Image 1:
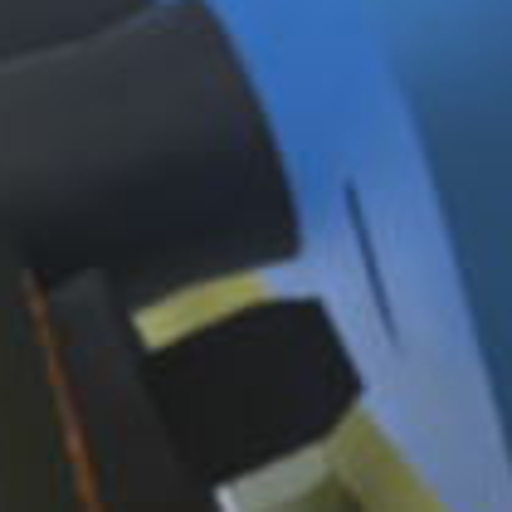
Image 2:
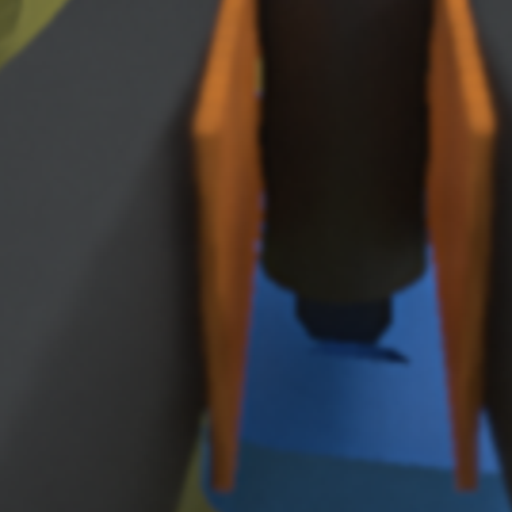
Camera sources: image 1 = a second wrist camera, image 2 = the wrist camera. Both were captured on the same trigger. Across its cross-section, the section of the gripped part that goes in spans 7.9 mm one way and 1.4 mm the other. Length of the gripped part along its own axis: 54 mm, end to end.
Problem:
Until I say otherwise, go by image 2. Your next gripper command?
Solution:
Tilt the gripped part's tail end 9° to the right and 6° toward the viewer, pivoting on its tip. Roll it 10° anticlockwise, as seen from its tail end. Move the gripped part 1.4 mm to the right and 1.9 mm away from the viewer. Then push it straight in.
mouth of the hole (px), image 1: [370, 264]
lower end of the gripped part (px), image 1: [341, 336]
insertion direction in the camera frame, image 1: [0.93, -0.35, 0.04]
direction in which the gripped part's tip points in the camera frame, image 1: [0.89, -0.44, -0.12]
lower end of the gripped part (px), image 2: [344, 340]
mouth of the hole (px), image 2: [360, 351]
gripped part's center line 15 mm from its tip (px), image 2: [344, 170]
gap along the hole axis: 2.3 mm
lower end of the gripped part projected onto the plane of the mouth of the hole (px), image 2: [340, 362]
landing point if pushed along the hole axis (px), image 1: [395, 315]
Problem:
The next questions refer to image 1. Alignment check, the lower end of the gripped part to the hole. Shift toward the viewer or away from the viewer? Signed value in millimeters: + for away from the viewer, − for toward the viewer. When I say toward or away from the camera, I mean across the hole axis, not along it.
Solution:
0.7
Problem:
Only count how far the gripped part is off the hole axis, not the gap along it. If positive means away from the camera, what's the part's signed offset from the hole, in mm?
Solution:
-0.7 mm
